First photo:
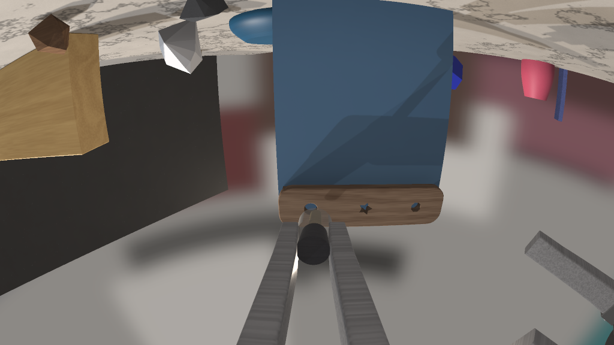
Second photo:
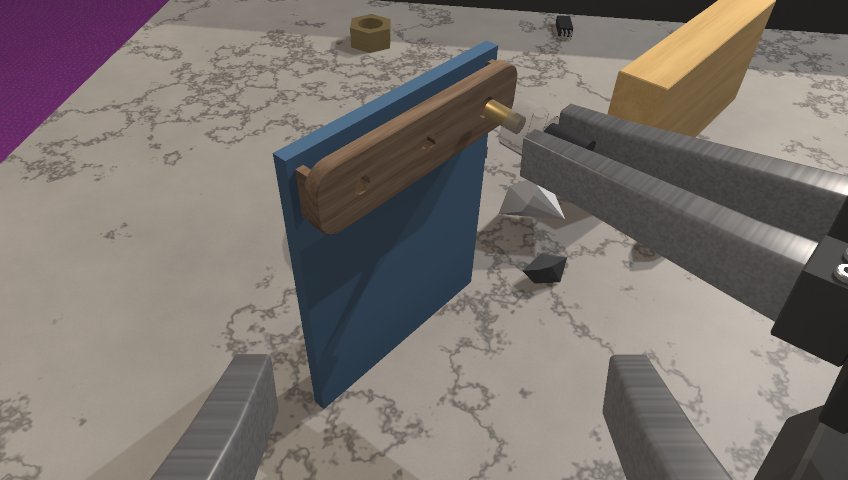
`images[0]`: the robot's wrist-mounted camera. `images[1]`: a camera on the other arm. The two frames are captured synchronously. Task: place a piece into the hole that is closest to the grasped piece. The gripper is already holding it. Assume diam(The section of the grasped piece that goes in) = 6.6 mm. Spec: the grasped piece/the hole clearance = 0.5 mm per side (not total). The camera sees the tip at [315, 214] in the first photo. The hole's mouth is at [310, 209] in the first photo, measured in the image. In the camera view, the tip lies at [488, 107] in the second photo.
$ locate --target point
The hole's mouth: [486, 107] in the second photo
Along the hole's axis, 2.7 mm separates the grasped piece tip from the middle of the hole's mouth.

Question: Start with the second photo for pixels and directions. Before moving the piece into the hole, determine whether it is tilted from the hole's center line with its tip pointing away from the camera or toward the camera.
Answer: Toward
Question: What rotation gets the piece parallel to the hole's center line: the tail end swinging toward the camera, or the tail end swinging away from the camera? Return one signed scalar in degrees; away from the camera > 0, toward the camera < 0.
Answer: -5.7
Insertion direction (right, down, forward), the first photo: [0.02, -0.36, 0.93]
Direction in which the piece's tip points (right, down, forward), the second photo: [-0.77, -0.53, 0.37]
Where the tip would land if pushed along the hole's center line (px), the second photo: [482, 105]
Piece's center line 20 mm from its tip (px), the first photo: [314, 230]
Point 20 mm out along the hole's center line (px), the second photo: [532, 128]
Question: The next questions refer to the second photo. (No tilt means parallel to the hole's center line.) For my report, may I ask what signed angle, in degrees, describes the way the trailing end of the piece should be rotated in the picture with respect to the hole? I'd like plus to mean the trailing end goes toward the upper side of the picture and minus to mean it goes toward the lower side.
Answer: +4.0°
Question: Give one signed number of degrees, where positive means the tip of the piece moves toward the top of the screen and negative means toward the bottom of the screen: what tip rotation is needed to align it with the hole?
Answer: -4.0
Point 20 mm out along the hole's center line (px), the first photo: [310, 228]
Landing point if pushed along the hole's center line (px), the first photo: [315, 212]
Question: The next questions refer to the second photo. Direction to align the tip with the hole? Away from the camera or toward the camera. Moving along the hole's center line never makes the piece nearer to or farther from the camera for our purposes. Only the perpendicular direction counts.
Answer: Away
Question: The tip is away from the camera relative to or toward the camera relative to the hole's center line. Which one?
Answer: Toward
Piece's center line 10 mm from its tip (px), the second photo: [511, 120]
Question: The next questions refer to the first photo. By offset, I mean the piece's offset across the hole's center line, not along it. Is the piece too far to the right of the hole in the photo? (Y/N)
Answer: Y
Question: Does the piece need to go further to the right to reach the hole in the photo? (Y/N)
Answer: N
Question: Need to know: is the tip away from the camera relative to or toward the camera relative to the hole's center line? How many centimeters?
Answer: 0.22 cm away
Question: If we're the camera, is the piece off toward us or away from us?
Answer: away from us
